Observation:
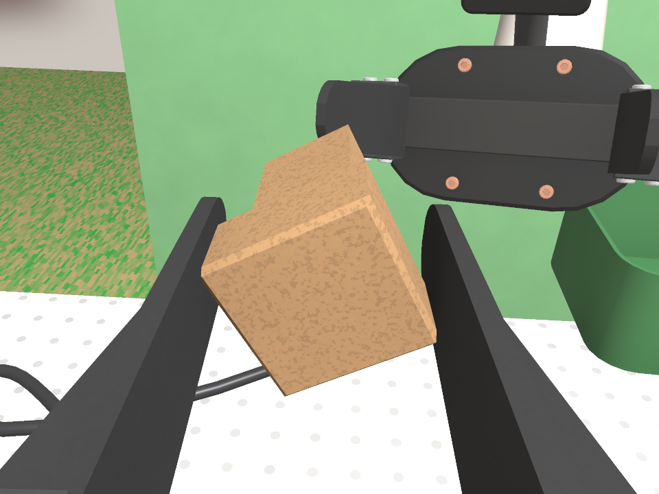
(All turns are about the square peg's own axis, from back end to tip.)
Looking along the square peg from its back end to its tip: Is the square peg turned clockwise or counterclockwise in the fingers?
Counterclockwise
